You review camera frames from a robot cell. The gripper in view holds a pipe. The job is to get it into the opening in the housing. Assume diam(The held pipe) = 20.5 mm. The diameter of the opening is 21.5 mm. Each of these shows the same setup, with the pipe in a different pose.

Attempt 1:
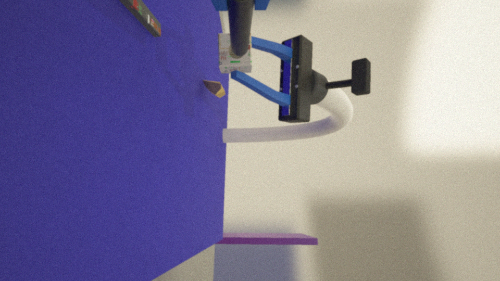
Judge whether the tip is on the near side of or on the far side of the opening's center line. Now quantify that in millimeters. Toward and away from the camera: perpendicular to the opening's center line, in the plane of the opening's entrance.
Near side, 5.5 mm
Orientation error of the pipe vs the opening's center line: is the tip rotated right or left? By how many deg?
Left, 2 degrees
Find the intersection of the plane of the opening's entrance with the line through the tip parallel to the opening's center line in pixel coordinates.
(240, 54)

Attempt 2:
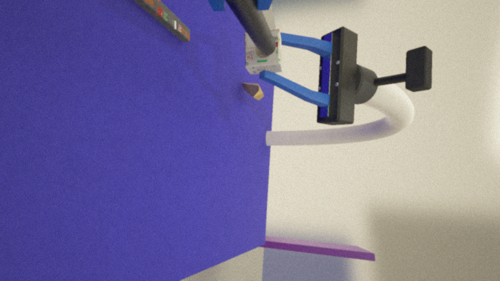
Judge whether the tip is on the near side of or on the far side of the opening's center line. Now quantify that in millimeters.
Near side, 3.8 mm
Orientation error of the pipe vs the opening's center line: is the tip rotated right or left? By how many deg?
Right, 4 degrees
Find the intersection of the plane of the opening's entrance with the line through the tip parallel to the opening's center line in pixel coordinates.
(268, 50)

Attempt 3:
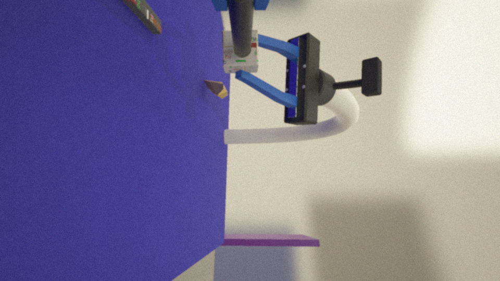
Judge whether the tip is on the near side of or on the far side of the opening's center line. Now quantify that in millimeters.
0.0 mm
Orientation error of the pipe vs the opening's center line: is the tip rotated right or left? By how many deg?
0 degrees
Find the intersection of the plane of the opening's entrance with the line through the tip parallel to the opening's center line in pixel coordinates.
(242, 48)
